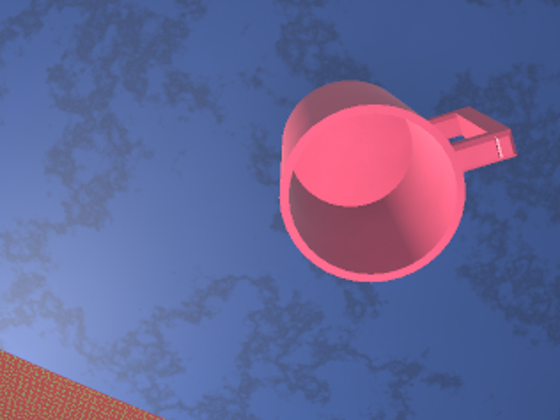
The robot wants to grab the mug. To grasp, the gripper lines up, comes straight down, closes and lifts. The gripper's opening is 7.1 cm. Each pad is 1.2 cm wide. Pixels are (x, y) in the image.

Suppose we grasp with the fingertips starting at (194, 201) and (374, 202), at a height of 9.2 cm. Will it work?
Yes
